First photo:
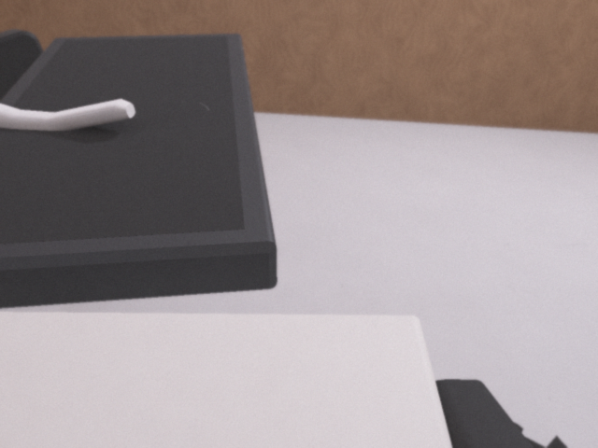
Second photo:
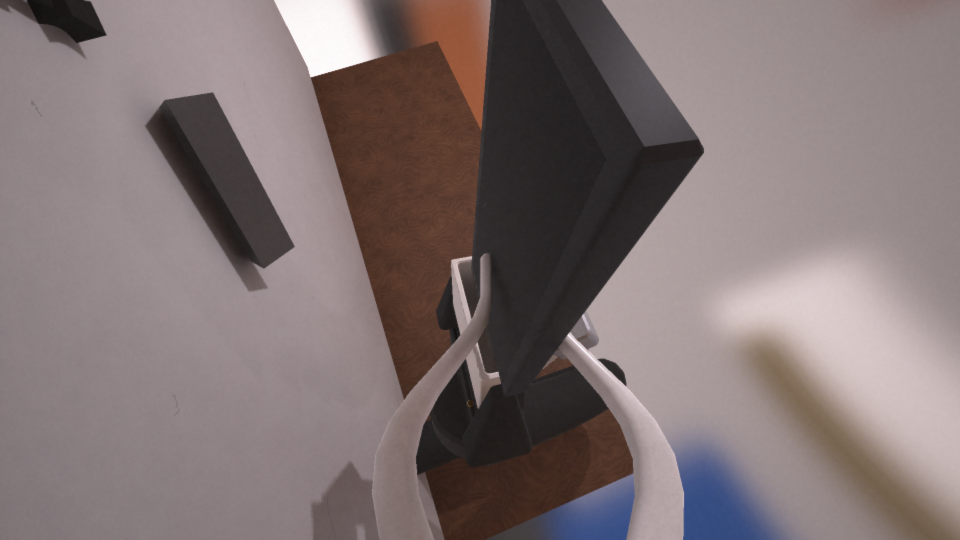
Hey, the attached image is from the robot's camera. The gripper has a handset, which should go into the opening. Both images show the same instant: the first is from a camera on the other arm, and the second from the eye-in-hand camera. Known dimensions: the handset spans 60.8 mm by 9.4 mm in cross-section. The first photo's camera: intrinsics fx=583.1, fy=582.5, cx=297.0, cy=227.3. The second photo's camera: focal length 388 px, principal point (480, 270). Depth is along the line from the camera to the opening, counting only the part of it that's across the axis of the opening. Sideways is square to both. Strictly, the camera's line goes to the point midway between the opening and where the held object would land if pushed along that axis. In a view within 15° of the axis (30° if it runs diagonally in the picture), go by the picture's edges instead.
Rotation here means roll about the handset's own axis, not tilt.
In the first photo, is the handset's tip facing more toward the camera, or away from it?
toward
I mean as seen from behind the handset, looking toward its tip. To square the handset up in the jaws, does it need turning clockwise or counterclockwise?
clockwise
